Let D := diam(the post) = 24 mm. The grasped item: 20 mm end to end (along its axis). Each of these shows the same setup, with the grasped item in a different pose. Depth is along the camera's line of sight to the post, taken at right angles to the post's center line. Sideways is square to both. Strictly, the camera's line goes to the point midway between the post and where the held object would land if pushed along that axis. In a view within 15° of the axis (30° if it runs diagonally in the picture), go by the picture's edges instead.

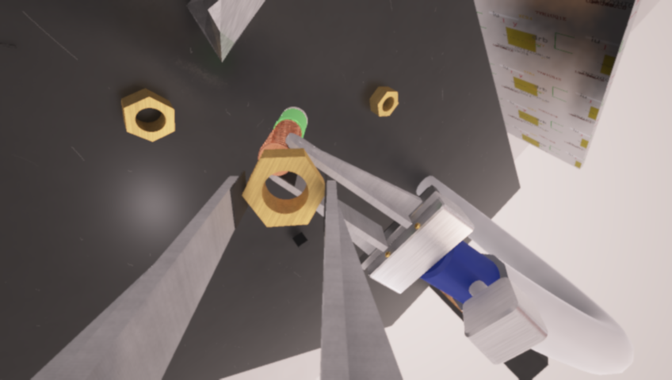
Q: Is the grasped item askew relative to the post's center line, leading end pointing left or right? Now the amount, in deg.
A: left, 4.2 deg

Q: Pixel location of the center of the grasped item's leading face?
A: x=286, y=180

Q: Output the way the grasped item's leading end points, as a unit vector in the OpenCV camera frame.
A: [-0.14, -0.35, 0.93]

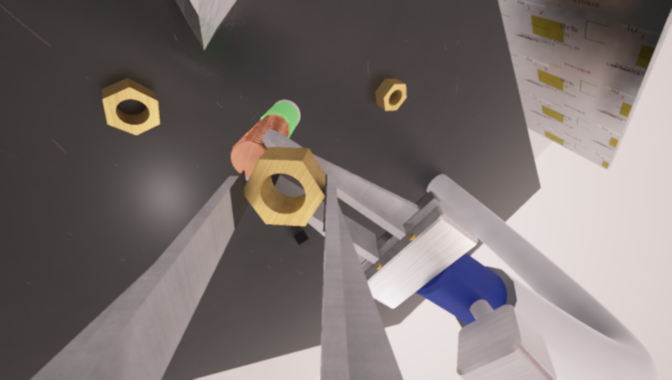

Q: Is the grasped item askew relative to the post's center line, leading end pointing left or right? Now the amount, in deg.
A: right, 2.9 deg

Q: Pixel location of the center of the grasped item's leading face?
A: x=291, y=178

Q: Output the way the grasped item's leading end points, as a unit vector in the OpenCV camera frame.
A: [0.08, -0.45, 0.89]

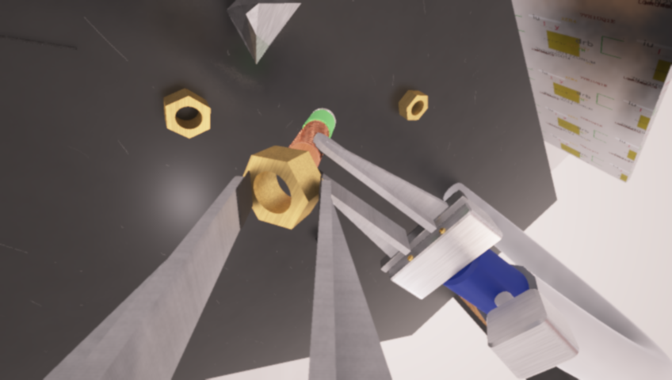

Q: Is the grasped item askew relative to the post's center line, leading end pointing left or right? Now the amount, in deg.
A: right, 18.9 deg

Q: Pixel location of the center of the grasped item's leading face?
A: x=293, y=179

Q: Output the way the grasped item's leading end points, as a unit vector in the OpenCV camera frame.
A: [0.43, -0.38, 0.82]

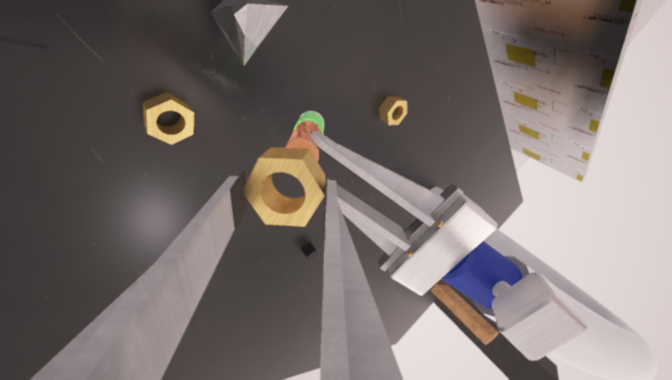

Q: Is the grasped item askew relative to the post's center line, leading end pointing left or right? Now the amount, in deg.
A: right, 6.2 deg

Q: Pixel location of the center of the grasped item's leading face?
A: x=291, y=179

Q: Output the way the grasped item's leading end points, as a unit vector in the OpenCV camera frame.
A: [0.10, -0.40, 0.91]

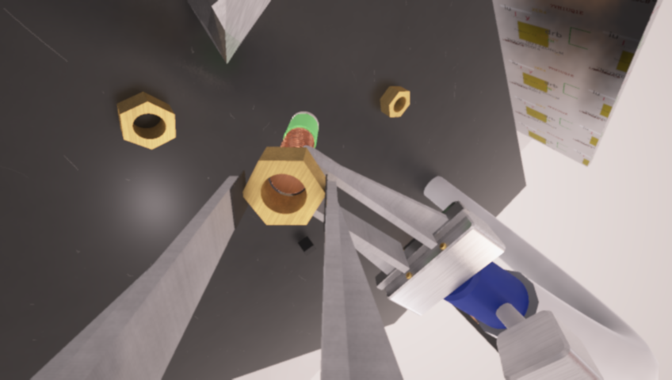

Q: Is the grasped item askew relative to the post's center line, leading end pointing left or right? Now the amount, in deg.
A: right, 0.1 deg

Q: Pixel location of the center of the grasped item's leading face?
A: x=288, y=177

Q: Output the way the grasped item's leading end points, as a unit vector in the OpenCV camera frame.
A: [-0.01, -0.47, 0.88]

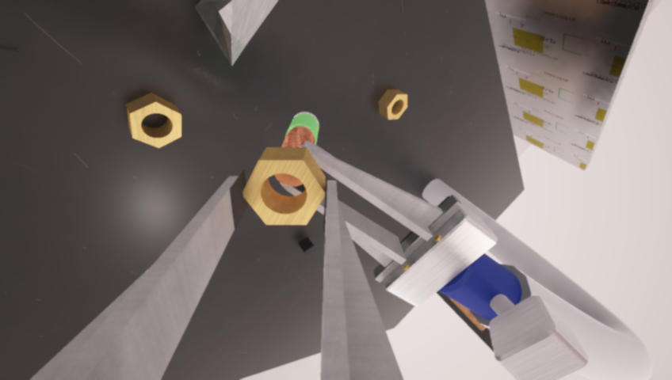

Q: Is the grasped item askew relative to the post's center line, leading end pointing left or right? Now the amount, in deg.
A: 0.0 deg

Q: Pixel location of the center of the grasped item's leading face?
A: x=288, y=178

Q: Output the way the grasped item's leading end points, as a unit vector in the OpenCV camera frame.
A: [-0.01, -0.45, 0.89]

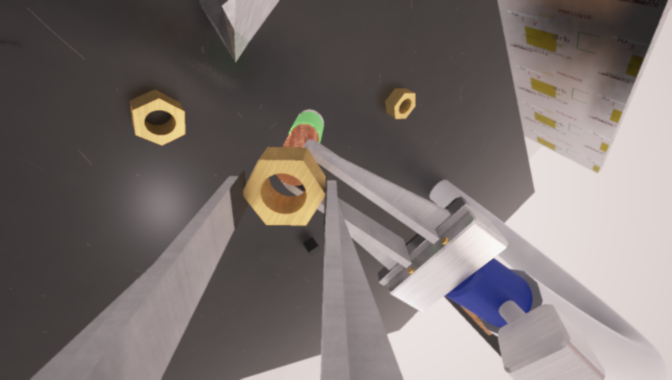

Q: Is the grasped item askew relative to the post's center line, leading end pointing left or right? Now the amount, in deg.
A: 0.0 deg

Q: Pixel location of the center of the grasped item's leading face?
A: x=289, y=178

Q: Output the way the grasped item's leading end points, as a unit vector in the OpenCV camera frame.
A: [0.01, -0.45, 0.89]

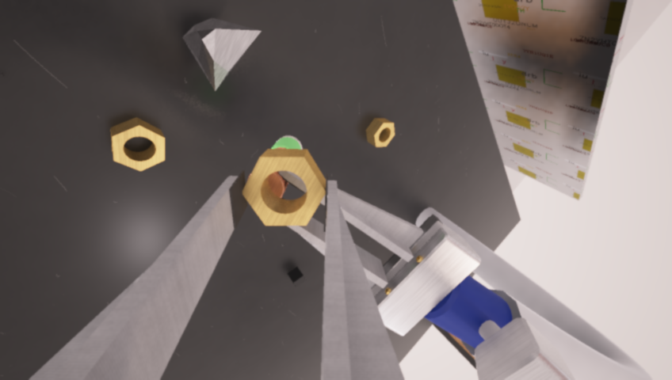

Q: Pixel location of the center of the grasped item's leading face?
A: x=289, y=180

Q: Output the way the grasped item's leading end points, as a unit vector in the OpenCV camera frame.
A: [-0.02, -0.34, 0.94]
